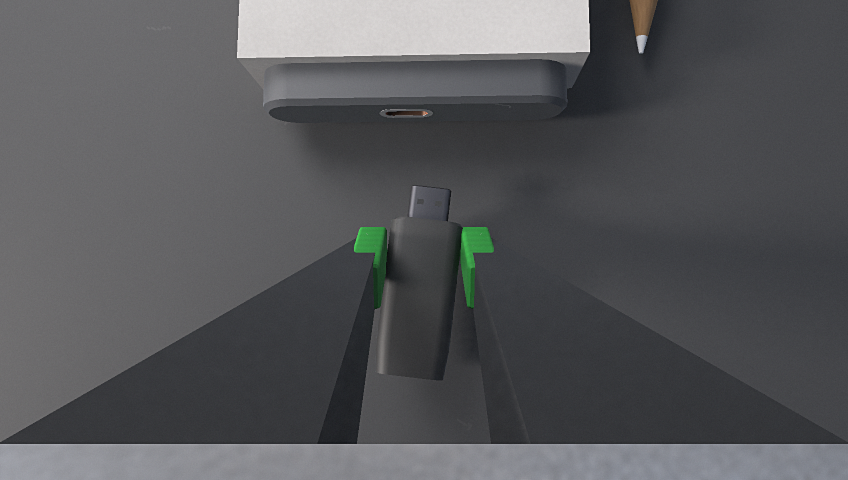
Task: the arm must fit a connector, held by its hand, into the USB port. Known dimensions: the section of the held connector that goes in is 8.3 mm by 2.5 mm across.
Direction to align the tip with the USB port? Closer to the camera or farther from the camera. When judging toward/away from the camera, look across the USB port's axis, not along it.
farther
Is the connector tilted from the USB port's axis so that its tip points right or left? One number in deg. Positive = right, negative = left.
6.5
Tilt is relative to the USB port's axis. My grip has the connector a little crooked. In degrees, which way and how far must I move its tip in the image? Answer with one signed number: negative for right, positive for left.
6.5°
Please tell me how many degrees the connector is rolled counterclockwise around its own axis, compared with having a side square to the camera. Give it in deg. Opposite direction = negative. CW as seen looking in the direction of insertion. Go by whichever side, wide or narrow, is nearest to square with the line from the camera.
0.7
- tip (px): (431, 187)
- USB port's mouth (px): (406, 113)
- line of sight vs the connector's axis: 78.5°
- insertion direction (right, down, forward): [0.00, -0.99, 0.12]
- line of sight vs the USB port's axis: 71.5°
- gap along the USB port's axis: 16 mm
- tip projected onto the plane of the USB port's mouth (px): (431, 111)
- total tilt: 6.5°
